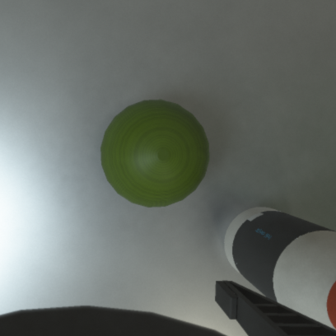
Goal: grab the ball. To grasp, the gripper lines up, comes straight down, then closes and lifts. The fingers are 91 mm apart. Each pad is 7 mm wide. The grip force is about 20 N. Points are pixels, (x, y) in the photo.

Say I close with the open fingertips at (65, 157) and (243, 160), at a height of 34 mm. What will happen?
It's held firmly, and lifts cleanly.
